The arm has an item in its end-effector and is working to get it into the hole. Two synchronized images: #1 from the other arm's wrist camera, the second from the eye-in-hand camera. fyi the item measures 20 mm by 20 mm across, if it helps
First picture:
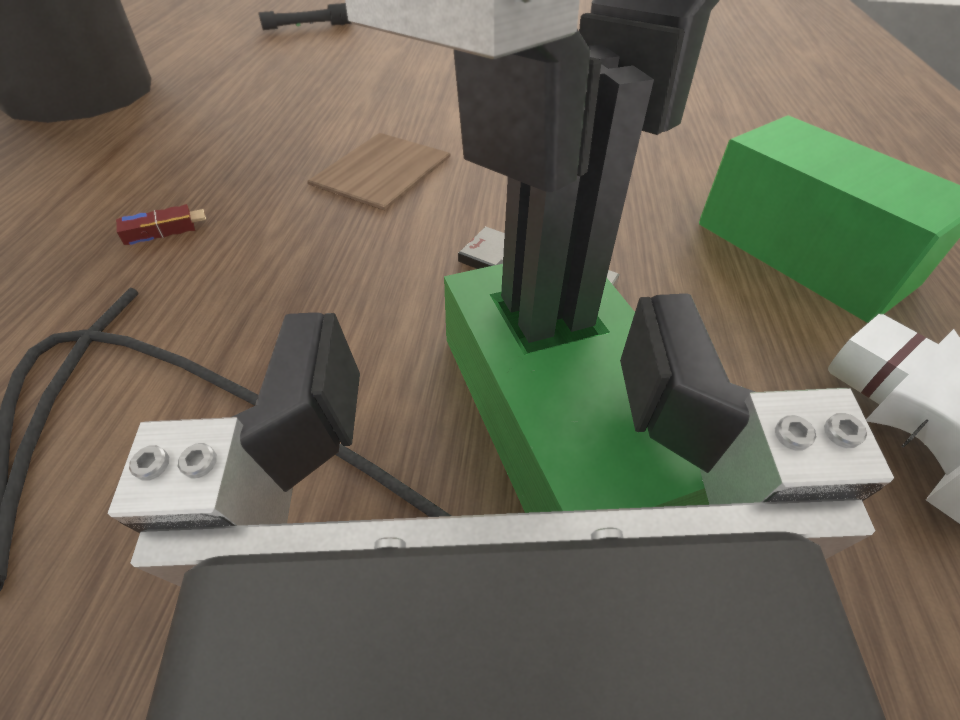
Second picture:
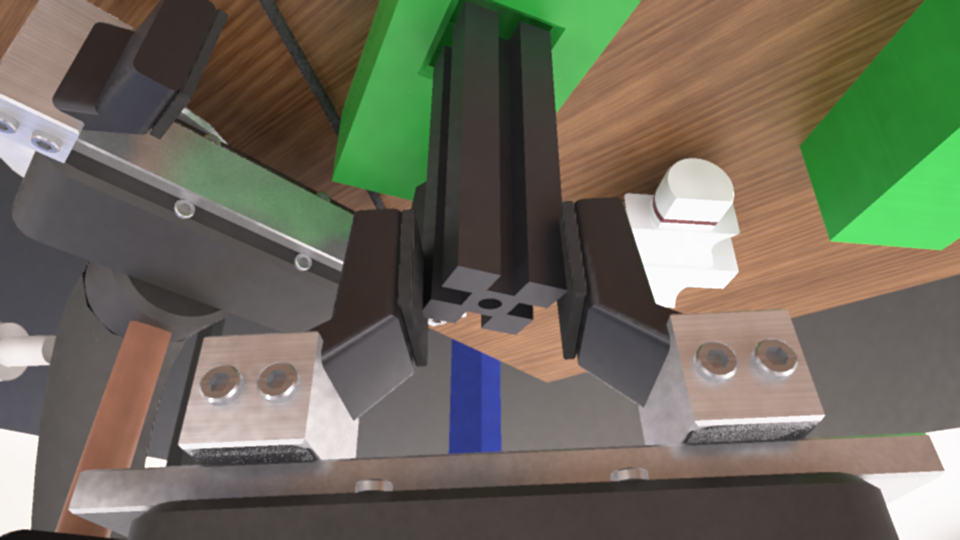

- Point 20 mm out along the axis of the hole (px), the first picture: (556, 255)
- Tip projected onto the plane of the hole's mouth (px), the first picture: (546, 311)
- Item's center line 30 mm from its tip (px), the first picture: (560, 218)
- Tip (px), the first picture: (547, 310)
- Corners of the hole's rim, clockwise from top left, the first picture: (498, 297), (565, 281), (600, 329), (528, 348)
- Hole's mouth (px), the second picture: (488, 52)
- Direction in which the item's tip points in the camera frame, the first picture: [-0.01, 0.67, 0.74]
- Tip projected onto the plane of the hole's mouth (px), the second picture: (490, 50)
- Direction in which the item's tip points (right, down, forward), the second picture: [0.01, -0.87, 0.50]
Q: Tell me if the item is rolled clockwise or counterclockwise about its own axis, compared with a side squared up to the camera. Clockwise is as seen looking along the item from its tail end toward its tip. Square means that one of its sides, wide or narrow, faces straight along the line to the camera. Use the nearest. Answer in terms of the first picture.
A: Counterclockwise
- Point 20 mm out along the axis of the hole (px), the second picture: (489, 118)
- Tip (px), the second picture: (490, 51)
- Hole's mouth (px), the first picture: (547, 312)
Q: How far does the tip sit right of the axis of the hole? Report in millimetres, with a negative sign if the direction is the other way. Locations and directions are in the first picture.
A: -0.3
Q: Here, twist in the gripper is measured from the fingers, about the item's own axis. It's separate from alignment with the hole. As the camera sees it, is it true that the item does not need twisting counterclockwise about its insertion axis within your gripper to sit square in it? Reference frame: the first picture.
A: No
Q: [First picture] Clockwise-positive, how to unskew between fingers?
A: -26°
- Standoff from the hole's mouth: 0.2 mm
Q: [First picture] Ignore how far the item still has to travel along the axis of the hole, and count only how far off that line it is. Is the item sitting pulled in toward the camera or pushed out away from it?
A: Pushed out away from the camera, 0.6 mm.
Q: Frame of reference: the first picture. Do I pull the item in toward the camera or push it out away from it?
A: Pull it in toward the camera, 0.6 mm.
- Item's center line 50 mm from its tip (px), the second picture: (490, 236)
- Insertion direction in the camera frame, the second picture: [0.00, -0.87, 0.50]
